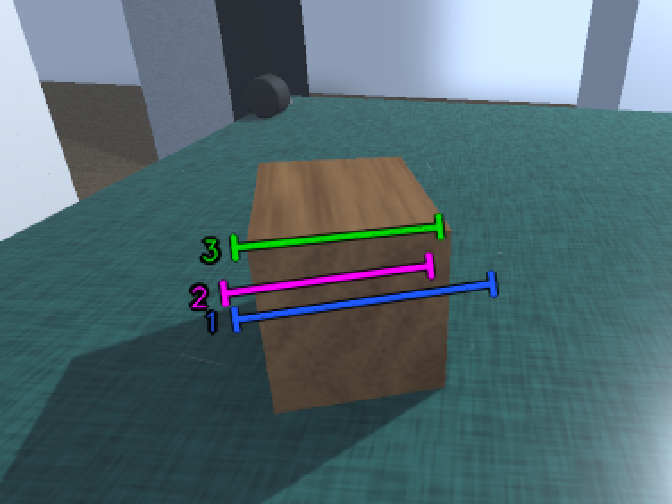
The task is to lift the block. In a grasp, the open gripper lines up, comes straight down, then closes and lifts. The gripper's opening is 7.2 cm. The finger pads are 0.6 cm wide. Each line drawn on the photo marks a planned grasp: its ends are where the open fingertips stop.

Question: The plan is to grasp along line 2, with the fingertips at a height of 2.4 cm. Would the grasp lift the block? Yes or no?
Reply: Yes
